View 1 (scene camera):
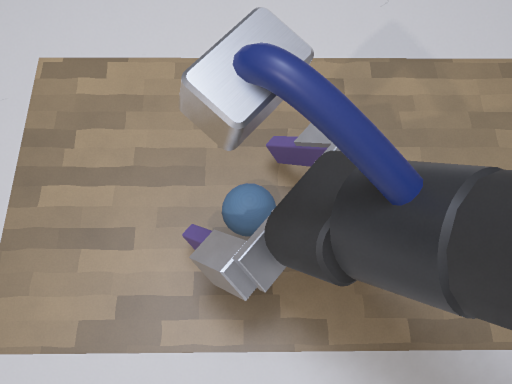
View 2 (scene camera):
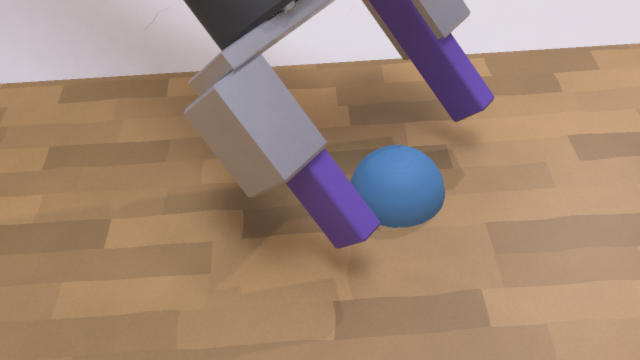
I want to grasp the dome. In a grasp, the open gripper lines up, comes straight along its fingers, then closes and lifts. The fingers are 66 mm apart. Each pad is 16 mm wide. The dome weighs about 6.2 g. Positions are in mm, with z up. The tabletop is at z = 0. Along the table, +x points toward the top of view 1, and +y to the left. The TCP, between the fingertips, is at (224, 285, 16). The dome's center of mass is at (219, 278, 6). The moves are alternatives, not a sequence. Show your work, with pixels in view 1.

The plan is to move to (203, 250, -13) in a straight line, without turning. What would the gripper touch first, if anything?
Path of the gripper's tip: (236, 192) to (292, 241)
Height above the table: 16 mm to -13 mm
After 19 mm, a finger hits the table at (305, 174).
Answer: The table

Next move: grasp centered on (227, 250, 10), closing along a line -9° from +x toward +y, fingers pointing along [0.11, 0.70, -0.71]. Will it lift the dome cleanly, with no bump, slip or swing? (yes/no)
Open fingertips: (288, 243) and (302, 146)
Their height above the table: 10 mm
Way in: clear.
Between the pads: nothing. They close 10 mm short of it.
Answer: no
